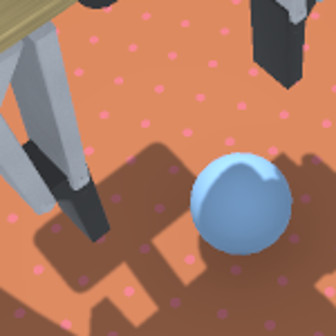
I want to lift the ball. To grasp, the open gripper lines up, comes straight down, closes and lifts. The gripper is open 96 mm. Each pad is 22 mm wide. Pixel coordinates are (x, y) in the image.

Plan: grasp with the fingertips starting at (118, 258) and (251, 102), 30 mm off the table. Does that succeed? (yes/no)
no
